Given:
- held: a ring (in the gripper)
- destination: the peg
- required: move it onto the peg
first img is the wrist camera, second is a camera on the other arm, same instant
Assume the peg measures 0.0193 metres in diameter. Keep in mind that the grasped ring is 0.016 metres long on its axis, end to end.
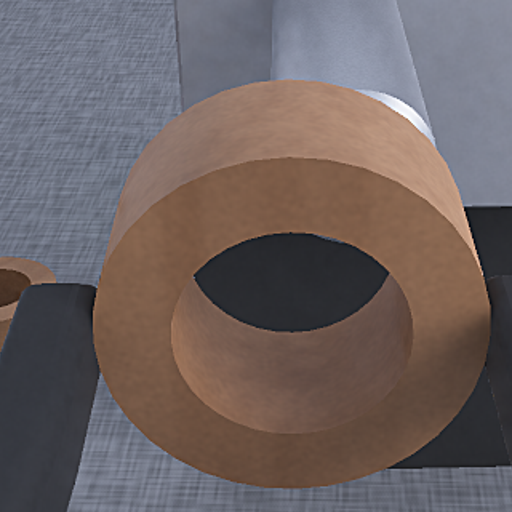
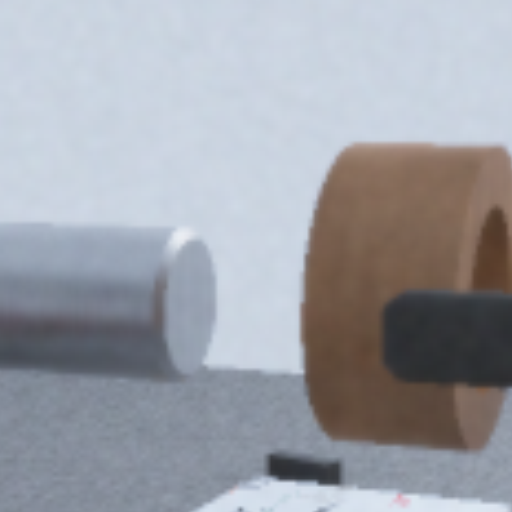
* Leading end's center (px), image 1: (290, 244)
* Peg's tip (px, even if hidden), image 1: (355, 173)
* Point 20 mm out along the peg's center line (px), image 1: (366, 262)
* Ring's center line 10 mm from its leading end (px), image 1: (291, 299)
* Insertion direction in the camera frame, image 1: [-0.03, -0.55, 0.83]
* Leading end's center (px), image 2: (347, 294)
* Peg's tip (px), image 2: (191, 306)
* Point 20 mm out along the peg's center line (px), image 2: (346, 314)
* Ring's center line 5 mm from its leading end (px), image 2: (390, 296)
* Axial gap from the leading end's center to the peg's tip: 22.3 mm
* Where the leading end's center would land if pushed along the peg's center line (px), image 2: (167, 285)
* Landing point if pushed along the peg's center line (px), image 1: (288, 146)

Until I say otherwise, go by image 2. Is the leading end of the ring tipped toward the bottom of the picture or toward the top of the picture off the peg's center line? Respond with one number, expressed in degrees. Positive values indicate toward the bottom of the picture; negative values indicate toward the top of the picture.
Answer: 0

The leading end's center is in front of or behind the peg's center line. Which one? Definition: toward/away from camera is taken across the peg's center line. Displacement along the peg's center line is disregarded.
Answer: In front

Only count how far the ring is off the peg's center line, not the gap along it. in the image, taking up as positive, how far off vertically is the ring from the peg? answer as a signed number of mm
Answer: +2.4 mm

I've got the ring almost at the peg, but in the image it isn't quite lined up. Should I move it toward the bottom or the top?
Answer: bottom
